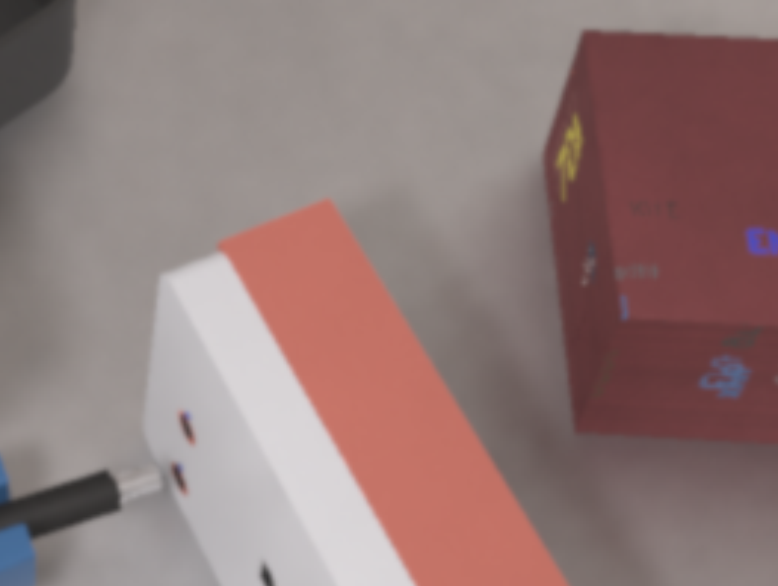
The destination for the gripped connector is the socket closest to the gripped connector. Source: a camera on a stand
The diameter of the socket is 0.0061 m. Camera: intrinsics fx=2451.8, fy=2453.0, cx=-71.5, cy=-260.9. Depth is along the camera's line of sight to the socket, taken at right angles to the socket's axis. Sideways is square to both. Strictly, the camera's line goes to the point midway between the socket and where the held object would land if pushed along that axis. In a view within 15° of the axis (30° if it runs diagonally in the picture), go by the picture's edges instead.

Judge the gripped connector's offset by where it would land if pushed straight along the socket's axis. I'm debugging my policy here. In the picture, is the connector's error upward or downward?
Downward
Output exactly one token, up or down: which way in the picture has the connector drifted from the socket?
down
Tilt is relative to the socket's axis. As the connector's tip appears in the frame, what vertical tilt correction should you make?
Tip tilted up
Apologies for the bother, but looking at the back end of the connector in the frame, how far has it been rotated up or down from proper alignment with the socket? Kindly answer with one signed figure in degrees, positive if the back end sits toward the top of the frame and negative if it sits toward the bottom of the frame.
+4°
